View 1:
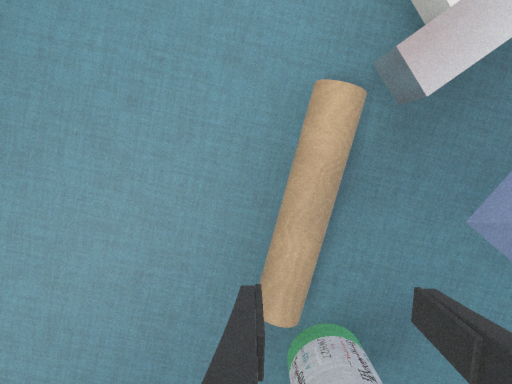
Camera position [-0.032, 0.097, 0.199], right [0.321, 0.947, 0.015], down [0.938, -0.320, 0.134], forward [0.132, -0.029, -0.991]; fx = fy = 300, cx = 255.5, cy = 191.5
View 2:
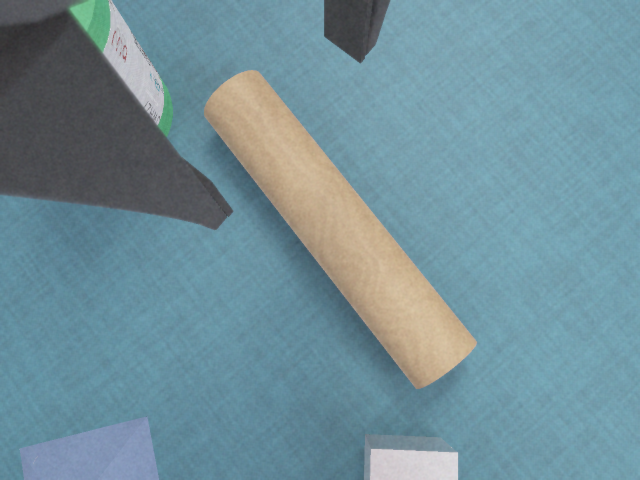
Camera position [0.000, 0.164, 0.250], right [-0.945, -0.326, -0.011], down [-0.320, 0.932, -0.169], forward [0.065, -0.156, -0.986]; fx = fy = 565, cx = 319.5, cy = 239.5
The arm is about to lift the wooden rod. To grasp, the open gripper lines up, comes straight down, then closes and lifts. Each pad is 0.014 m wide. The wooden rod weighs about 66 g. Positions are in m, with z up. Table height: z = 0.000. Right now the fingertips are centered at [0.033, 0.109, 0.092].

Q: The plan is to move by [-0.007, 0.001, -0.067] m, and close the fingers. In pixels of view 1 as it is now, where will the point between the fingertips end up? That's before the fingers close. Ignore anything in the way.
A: [303, 236]

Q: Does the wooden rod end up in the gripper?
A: No

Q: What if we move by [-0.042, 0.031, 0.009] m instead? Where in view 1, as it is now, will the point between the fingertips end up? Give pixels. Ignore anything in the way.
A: [397, 173]

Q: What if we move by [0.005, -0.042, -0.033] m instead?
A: [240, 304]

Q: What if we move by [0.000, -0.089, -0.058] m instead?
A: [162, 300]

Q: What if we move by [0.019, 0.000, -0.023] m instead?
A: [334, 313]

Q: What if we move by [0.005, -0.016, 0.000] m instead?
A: [301, 326]

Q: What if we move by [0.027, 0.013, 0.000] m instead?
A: [388, 354]

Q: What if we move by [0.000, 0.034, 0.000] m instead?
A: [423, 274]
